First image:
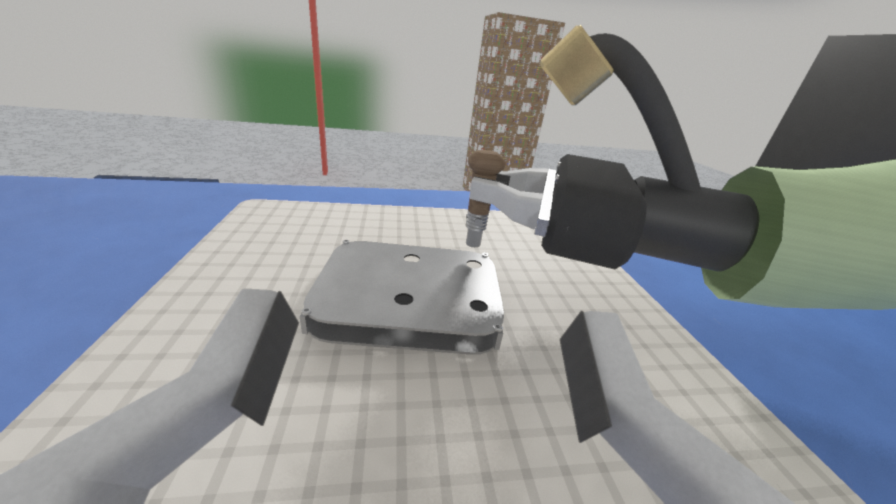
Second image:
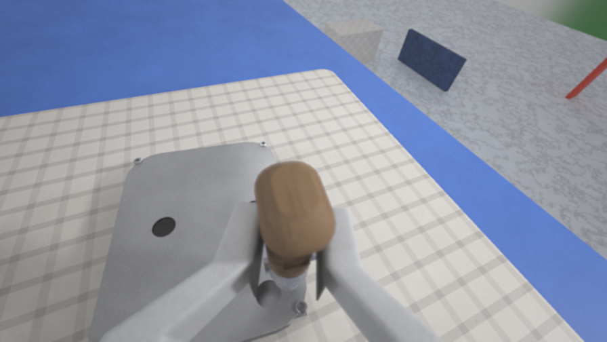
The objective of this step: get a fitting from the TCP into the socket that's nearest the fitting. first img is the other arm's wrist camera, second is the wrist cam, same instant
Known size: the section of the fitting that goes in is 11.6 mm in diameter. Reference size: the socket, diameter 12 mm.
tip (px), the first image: (473, 244)
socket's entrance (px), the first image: (474, 264)
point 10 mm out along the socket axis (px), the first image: (476, 252)
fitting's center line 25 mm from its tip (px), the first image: (478, 213)
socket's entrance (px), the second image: (268, 293)
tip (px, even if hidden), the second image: (287, 277)
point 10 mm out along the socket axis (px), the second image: (267, 288)
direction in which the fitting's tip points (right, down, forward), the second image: [-0.07, 0.63, 0.77]
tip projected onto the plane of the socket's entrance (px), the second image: (287, 283)
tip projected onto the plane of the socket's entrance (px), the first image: (471, 257)
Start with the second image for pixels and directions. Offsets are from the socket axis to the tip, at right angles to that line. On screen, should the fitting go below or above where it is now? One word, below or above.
below
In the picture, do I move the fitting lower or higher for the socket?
Move it lower in the picture.
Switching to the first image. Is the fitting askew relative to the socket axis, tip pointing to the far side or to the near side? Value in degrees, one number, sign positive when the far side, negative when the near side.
0
